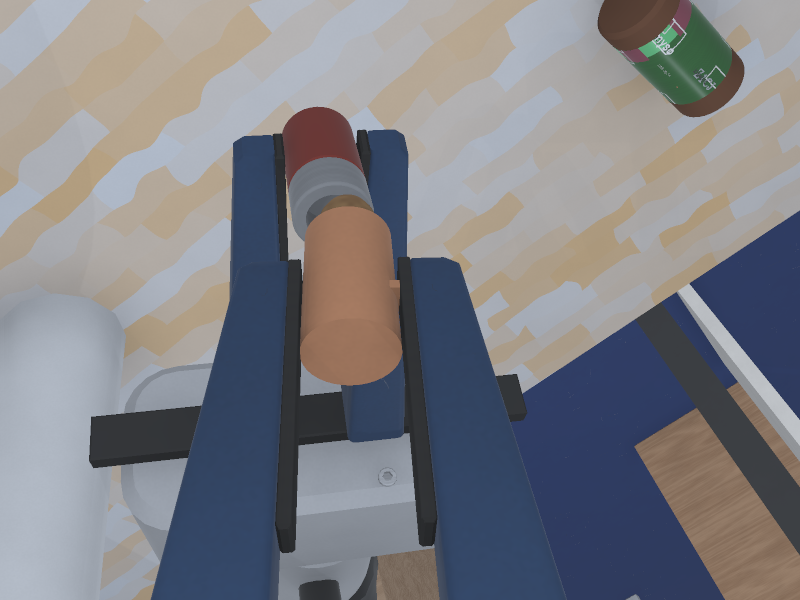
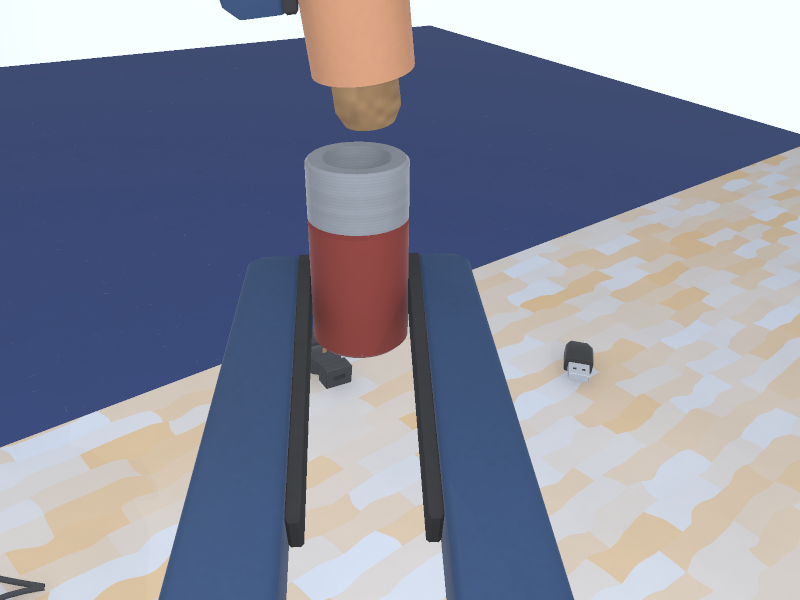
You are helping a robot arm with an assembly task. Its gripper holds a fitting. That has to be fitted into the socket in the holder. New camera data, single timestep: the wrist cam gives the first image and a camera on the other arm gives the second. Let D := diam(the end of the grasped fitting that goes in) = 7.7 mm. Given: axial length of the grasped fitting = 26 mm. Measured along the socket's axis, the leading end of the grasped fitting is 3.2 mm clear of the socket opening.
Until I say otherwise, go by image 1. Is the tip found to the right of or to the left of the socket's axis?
right
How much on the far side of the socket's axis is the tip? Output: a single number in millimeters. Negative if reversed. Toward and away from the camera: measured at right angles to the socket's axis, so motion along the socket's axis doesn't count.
-3.0
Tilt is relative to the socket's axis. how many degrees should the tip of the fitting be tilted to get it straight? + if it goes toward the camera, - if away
-4°
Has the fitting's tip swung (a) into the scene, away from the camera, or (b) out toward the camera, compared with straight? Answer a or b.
b
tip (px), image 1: (347, 211)
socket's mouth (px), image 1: (333, 218)
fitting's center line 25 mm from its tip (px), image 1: (350, 344)
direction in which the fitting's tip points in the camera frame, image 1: [-0.06, -0.71, 0.70]
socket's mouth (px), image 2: (357, 157)
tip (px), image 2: (369, 120)
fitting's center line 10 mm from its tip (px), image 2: (358, 34)
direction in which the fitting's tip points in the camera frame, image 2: [0.10, 0.82, 0.57]
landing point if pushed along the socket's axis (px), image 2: (370, 147)
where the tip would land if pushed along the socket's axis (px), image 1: (344, 198)
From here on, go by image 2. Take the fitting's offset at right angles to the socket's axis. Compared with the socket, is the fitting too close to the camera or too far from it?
Too far
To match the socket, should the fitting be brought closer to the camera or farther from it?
Closer
